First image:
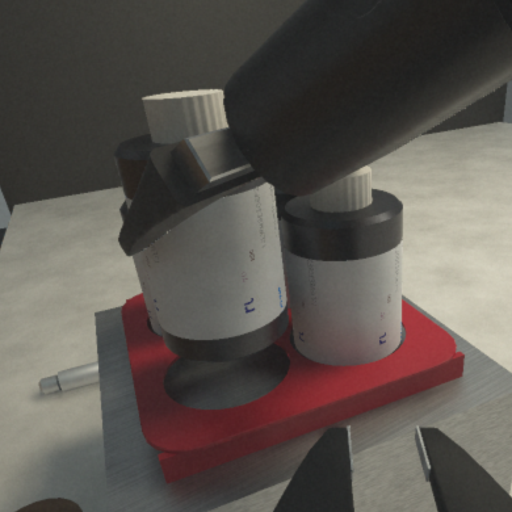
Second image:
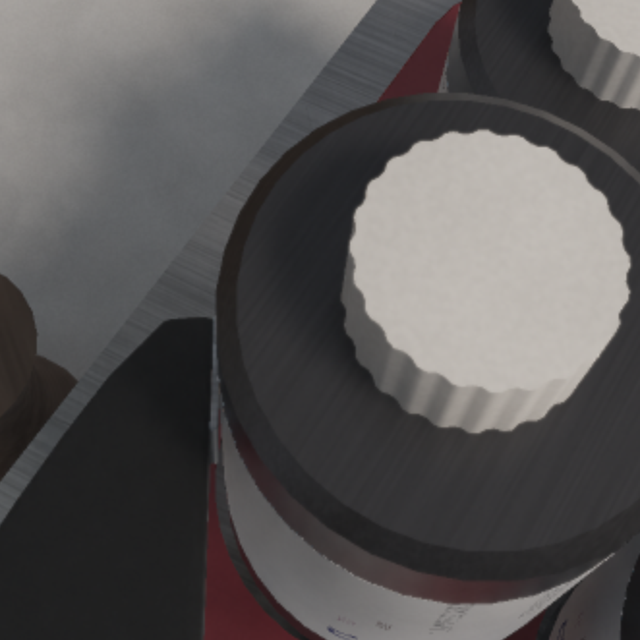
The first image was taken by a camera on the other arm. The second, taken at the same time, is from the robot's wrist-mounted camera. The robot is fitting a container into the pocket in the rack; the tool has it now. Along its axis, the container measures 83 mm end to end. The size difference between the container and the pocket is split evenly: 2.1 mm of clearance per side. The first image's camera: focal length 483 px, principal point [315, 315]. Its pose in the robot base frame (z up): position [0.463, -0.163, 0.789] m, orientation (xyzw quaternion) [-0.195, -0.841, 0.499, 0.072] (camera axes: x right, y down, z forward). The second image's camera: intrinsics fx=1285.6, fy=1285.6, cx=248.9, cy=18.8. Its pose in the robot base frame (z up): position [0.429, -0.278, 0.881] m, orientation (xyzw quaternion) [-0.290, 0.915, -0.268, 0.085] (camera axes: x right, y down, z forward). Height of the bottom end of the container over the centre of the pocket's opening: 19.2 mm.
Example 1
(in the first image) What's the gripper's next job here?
Shift the container 3.1 mm left and 3.3 mm away from the camera. Then guide it straight in.
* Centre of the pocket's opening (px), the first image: [227, 367]
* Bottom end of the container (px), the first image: [228, 329]
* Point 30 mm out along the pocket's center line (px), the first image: [214, 302]
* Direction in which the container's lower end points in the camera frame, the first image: [0.07, 0.87, 0.49]
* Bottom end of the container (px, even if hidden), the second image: [395, 483]
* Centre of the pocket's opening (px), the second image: [382, 482]
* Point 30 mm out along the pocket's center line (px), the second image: [402, 429]
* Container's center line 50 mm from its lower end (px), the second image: [441, 372]
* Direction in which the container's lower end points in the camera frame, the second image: [0.00, 0.54, 0.84]
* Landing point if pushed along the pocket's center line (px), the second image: [383, 513]
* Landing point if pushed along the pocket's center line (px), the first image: [235, 370]
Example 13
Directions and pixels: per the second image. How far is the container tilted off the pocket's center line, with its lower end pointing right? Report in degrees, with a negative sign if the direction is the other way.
0
